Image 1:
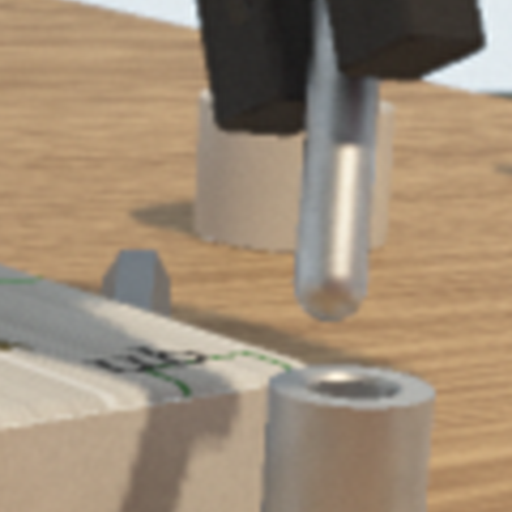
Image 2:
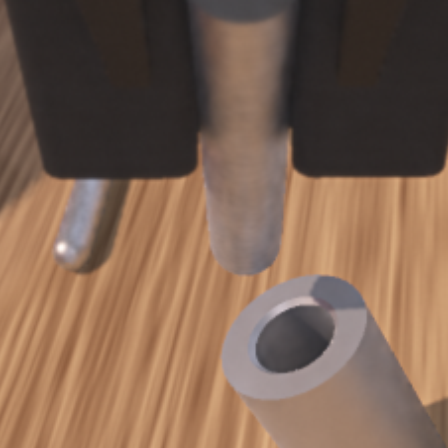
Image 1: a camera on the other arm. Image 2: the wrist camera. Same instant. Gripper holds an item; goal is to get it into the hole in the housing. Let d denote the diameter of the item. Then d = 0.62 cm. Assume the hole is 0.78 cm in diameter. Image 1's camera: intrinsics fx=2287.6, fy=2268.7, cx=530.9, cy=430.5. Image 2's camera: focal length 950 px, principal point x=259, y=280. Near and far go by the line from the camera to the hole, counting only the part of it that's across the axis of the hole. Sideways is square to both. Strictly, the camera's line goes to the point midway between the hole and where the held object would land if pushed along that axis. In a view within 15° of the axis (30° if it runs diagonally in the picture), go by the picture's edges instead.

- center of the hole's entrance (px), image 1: x=351, y=386
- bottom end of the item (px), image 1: x=328, y=318
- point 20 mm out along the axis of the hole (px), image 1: x=366, y=154
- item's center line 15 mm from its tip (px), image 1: x=339, y=155
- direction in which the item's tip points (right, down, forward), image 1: [-0.04, 0.94, -0.33]
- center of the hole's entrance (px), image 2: x=292, y=334
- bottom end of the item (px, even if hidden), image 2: x=245, y=254
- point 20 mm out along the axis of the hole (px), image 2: x=186, y=173
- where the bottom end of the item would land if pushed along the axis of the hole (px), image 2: x=276, y=302
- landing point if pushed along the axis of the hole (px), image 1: x=323, y=396

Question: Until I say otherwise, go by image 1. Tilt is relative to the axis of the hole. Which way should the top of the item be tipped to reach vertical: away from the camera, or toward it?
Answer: toward

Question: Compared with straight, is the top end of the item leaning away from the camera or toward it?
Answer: Away

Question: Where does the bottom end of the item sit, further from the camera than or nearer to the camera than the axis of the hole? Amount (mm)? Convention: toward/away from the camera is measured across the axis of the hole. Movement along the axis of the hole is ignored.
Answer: nearer, 4 mm

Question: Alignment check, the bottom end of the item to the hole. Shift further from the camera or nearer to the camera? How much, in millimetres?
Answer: further, 4 mm
